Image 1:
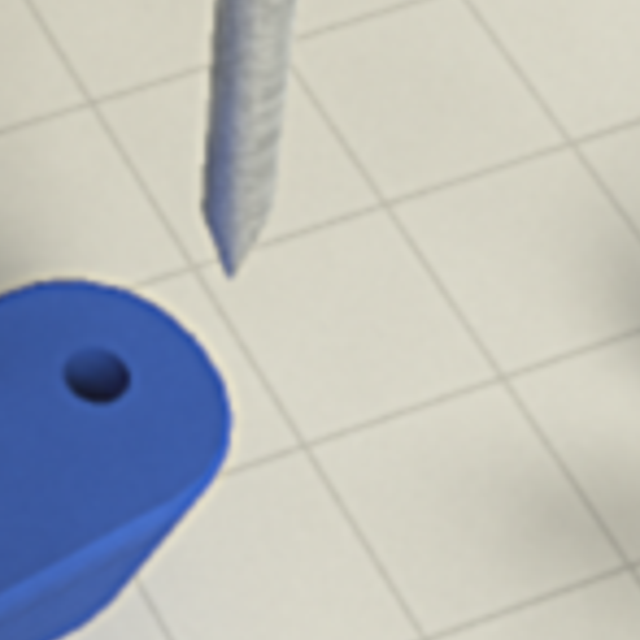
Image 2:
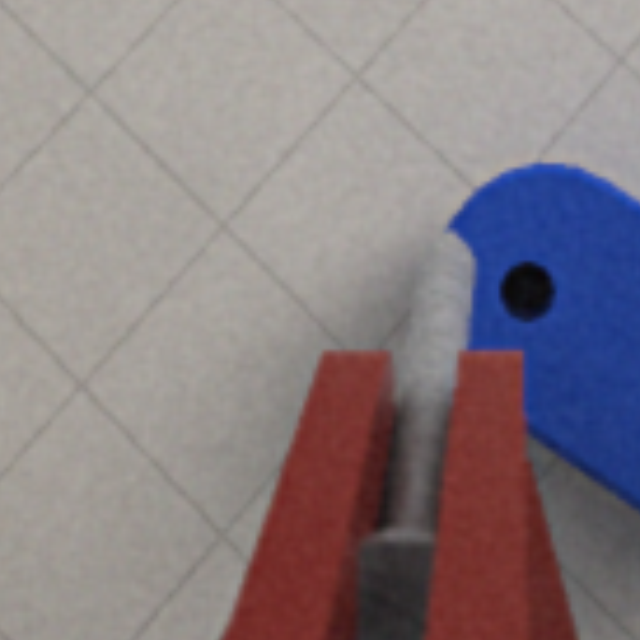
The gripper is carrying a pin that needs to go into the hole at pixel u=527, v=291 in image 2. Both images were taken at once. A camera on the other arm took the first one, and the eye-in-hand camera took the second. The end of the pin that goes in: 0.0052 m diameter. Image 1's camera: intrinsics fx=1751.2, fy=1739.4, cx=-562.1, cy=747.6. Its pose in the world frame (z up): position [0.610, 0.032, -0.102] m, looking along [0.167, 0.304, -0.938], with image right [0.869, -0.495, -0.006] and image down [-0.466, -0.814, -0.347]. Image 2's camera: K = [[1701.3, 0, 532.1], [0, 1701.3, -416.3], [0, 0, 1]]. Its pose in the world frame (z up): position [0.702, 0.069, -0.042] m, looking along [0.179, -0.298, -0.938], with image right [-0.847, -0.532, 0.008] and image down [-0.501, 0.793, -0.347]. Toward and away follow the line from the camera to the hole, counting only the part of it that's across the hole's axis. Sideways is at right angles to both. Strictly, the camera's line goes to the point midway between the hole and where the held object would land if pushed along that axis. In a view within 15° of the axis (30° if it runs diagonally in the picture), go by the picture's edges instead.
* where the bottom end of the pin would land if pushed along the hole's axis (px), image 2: (453, 233)
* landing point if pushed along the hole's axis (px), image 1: (190, 334)
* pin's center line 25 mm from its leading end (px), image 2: (436, 349)

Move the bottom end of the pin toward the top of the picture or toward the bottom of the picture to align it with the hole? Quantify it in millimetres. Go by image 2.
5.5 mm down

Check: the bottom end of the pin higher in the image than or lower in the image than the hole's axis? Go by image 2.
higher

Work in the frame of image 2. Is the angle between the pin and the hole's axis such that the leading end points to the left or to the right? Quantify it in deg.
0 degrees
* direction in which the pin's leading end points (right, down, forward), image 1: [0.31, 0.48, 0.82]
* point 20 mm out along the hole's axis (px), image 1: (191, 226)

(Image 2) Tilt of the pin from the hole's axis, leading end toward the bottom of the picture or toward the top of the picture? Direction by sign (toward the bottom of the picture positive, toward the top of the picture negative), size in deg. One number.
-20
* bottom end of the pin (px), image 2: (450, 234)
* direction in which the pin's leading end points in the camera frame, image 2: [0.00, 0.00, 1.00]
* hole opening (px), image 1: (96, 375)
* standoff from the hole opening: 8.3 mm
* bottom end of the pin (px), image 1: (231, 276)
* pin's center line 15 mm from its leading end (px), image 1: (244, 132)
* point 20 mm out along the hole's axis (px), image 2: (528, 301)

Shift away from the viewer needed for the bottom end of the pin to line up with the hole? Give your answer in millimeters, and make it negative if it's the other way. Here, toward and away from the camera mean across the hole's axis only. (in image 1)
-8.2

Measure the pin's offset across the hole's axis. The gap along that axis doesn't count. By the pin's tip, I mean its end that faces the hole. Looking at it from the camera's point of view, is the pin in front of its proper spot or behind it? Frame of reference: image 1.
behind
